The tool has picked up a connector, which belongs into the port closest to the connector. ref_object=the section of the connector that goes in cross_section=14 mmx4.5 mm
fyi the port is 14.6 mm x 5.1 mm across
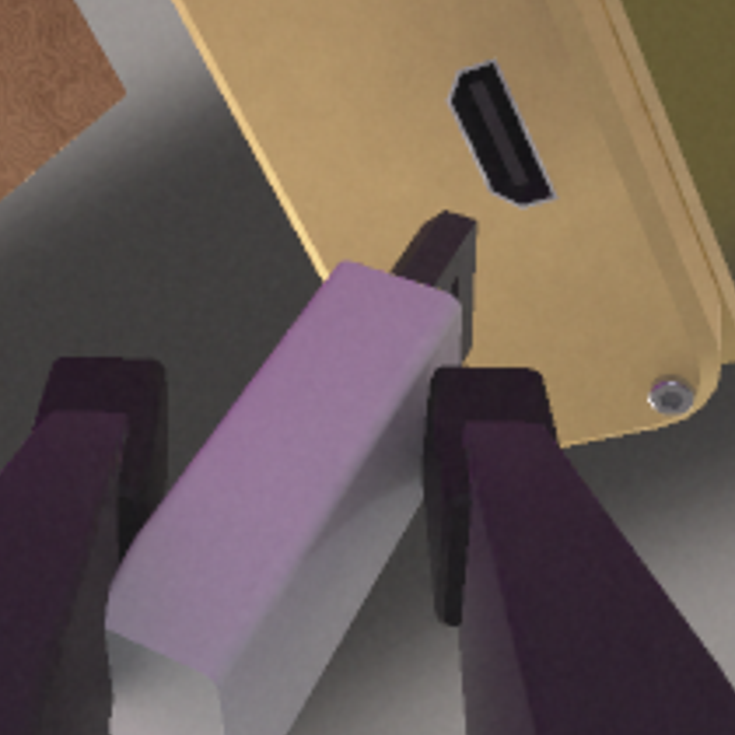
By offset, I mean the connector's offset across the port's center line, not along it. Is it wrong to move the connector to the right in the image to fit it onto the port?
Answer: No
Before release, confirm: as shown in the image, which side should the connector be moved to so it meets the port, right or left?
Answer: Right
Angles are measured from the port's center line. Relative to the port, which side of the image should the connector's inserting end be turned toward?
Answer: Left
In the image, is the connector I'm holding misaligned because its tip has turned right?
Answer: Yes
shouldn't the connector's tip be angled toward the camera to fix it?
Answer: no
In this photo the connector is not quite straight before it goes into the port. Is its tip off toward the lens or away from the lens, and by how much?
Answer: Toward the lens, 10.1°
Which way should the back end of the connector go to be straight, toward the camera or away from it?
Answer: Toward the camera, by 10.1°.
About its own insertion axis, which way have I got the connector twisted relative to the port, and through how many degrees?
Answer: Clockwise, through 26.8 degrees.
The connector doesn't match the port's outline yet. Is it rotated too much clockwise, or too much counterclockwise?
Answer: It's rotated too much clockwise.
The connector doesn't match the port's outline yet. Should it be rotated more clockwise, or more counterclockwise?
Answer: It should be rotated more counterclockwise.
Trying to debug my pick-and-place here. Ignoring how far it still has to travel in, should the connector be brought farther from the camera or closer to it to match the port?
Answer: Closer
